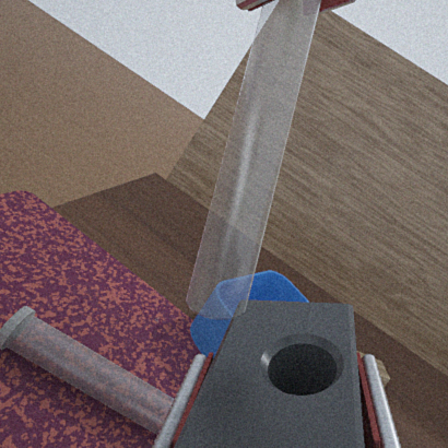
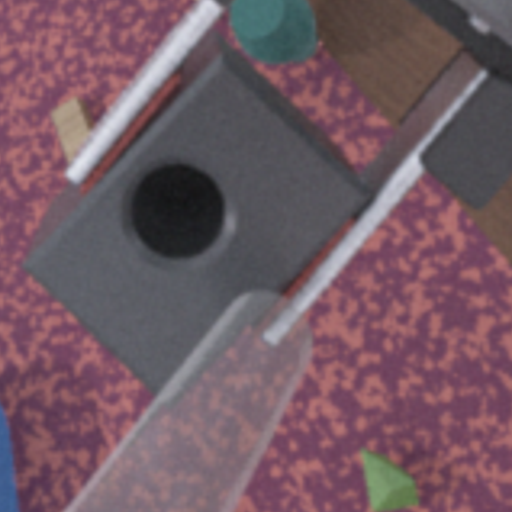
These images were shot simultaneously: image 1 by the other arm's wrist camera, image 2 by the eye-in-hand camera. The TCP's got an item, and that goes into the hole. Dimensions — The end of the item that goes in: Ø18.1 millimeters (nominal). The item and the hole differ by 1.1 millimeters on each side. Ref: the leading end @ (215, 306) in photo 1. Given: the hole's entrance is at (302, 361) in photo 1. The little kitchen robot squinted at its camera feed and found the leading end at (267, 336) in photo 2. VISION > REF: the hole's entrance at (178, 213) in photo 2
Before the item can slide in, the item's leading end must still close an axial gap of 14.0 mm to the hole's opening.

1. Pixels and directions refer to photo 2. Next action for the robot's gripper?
Tilt the item's rear end 17° right and 3° farther from the camera, pivoting on its leading end. Move the item 14.8 mm left and 22.1 mm closer to the camera. Then slide it straight in.
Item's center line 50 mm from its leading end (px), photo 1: (256, 145)
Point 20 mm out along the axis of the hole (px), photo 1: (301, 296)
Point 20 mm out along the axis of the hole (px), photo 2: (178, 241)
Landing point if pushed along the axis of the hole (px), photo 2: (262, 311)
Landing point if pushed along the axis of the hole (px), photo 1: (216, 350)
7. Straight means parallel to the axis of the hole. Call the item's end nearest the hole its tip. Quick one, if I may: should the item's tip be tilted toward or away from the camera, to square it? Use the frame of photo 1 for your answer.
Away
